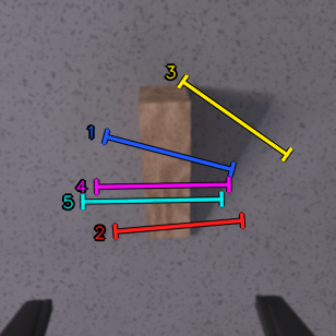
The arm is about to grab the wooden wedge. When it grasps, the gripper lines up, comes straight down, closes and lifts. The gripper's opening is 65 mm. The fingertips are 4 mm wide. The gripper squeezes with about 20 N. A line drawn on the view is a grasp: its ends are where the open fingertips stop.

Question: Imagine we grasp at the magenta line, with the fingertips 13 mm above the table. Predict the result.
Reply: It's held firmly, and lifts cleanly.
